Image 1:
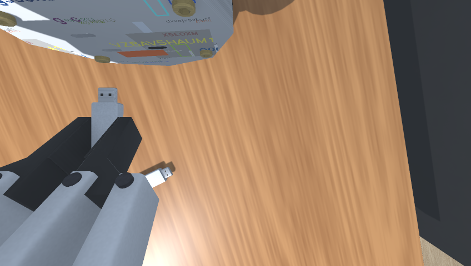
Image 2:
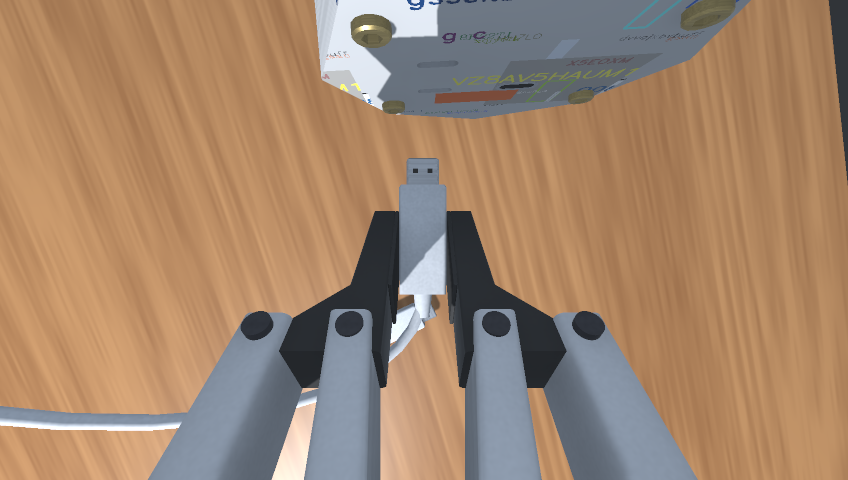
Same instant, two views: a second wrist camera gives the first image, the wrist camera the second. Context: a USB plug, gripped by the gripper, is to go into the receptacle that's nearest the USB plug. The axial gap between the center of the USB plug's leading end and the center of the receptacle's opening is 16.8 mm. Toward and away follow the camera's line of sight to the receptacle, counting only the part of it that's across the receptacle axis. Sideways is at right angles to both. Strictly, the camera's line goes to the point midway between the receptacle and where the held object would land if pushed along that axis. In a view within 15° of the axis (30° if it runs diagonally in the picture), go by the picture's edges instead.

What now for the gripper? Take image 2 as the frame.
Swing the USB plug's rear end 2.8° to the right and 7.5° further from the camera, pivoting on its tip. Shift the USB plug 3.9 mm to the right and 0.6 mm further from the camera. Then slide it straight in.

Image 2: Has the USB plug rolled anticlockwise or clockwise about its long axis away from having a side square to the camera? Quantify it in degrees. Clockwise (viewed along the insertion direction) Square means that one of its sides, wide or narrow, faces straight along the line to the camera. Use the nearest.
0.0°

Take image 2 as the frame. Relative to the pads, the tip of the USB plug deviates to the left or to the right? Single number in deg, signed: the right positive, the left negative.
0.0
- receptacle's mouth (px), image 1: [112, 50]
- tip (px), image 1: [108, 88]
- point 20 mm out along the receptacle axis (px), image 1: [117, 94]
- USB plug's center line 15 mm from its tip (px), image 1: [107, 120]
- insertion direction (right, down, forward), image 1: [-0.05, -0.99, -0.12]
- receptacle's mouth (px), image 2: [434, 90]
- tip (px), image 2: [422, 159]
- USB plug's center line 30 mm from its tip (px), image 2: [422, 275]
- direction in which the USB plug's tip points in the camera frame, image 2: [0.00, -1.00, 0.01]
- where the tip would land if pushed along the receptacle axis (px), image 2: [419, 90]
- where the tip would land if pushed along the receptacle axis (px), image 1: [102, 50]

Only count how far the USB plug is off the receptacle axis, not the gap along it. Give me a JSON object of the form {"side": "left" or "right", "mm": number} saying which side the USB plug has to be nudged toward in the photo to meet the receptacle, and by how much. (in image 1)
{"side": "right", "mm": 3.5}

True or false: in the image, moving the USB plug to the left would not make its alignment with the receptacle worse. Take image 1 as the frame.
False
